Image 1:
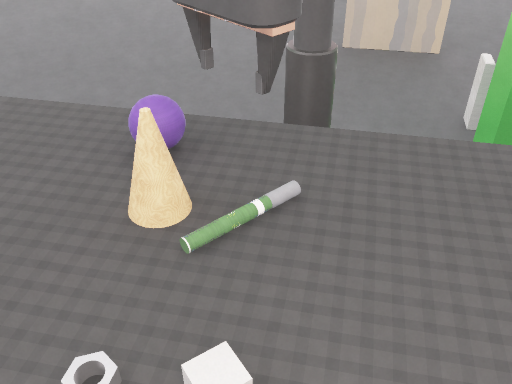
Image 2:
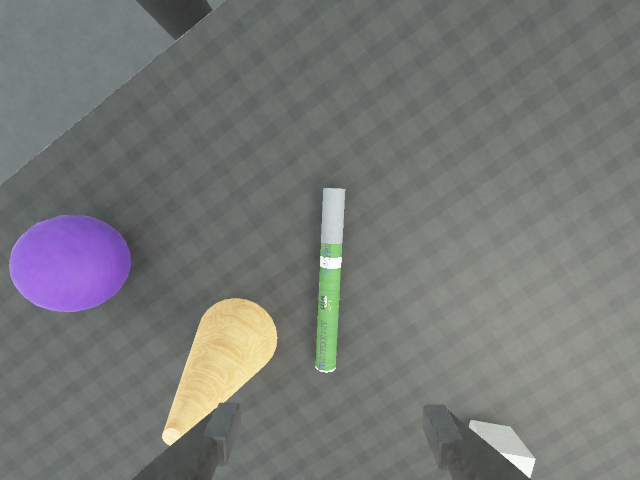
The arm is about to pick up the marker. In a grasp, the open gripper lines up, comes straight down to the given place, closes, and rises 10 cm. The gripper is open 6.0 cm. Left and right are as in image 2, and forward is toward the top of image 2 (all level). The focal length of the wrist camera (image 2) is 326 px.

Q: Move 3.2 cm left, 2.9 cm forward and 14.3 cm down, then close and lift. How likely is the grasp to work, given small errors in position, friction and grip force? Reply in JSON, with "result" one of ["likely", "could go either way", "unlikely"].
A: {"result": "unlikely"}
